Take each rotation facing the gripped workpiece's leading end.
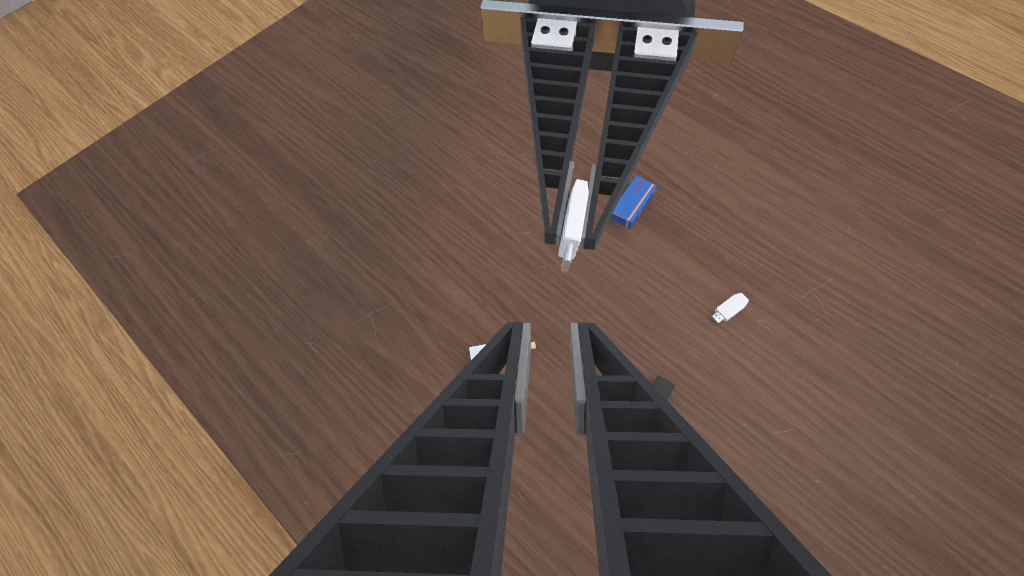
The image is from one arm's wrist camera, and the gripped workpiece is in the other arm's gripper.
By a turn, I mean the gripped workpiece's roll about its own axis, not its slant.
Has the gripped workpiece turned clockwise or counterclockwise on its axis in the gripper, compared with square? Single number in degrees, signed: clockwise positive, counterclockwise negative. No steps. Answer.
8

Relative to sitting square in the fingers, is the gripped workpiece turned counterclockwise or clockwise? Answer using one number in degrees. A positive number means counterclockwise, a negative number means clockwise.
-8
